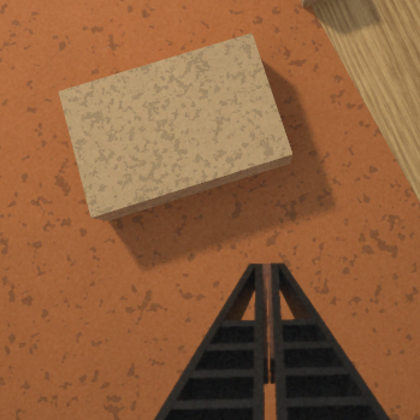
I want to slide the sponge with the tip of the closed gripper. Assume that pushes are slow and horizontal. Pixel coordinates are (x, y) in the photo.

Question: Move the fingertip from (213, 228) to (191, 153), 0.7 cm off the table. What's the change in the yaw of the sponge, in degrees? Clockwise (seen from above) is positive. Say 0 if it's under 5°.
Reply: 0
